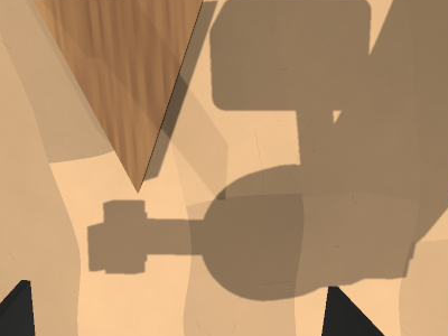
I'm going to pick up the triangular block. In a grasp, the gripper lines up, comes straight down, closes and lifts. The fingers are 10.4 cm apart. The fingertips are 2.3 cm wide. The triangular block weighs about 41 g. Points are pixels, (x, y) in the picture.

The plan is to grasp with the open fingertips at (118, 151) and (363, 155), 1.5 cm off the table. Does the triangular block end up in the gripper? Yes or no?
No
